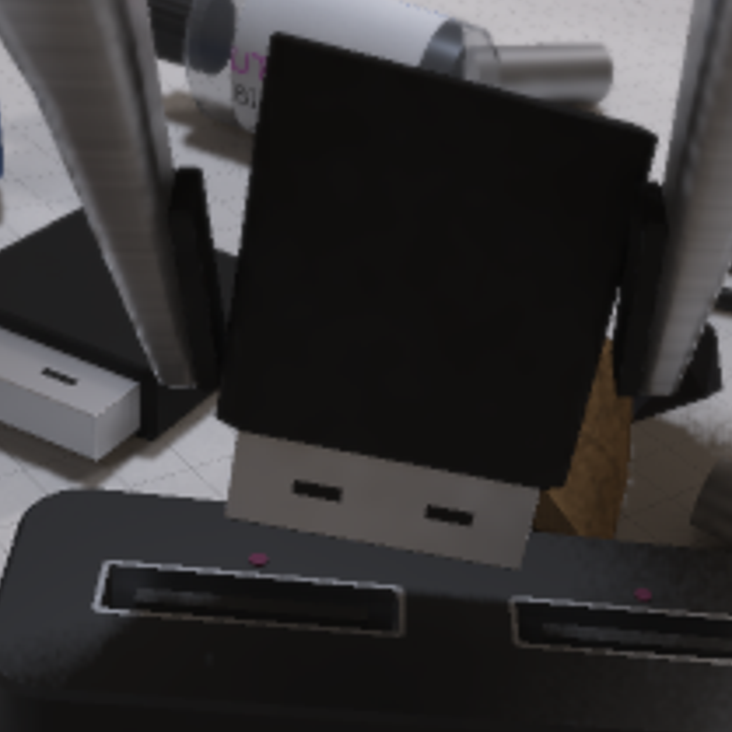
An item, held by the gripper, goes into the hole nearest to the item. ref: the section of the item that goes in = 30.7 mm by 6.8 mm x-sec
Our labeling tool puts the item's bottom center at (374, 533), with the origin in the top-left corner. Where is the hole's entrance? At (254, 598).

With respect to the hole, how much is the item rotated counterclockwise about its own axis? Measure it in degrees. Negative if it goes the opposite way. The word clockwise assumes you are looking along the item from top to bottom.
-1

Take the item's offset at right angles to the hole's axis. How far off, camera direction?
2.2 mm too far from the camera.

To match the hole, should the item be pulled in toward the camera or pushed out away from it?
Pulled in
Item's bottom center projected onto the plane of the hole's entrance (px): (366, 596)
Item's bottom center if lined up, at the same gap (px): (258, 533)
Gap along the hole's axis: 8.9 mm
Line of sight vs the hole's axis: 49°
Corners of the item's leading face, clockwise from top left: (229, 494), (512, 546), (519, 571), (223, 518)

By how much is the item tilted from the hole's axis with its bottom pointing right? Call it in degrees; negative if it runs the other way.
-4

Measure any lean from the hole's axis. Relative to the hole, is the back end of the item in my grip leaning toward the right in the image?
Yes
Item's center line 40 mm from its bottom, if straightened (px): (425, 158)

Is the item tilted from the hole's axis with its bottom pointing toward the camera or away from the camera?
Toward

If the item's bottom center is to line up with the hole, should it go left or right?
Left

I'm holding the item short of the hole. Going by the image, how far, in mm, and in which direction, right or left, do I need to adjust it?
11.8 mm, left
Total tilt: 16°
